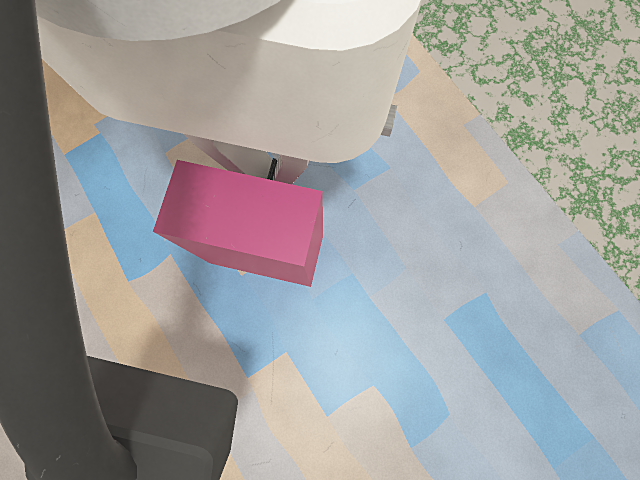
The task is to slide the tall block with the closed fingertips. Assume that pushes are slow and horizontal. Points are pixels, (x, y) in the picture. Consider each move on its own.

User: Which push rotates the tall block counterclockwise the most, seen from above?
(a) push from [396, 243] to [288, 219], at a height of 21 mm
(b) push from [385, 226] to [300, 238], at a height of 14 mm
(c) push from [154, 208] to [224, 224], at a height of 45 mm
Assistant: (a)
